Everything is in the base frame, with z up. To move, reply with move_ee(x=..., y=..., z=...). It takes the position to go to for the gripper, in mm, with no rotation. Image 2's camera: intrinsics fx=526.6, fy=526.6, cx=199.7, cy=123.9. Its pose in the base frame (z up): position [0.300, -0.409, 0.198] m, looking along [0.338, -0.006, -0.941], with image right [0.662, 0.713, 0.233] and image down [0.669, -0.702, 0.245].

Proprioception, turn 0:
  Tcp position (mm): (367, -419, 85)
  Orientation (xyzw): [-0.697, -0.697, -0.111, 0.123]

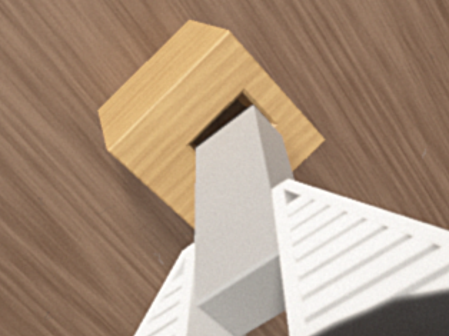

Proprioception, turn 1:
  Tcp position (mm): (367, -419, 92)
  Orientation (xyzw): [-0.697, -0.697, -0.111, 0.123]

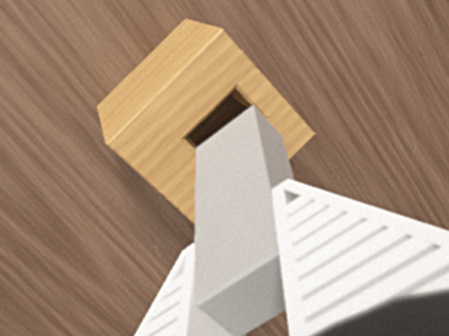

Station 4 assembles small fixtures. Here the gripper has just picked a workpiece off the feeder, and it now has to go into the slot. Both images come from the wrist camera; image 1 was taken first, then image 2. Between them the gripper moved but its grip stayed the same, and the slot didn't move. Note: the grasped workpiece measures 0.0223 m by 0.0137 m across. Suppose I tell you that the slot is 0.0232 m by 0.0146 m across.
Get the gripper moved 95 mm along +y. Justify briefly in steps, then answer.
Now at (367, -419, 92)
Move by (0, 95, 0)
x: 367 + 0 = 367
y: -419 + 95 = -324
z: 92 + 0 = 92
=> move_ee(x=367, y=-324, z=92)
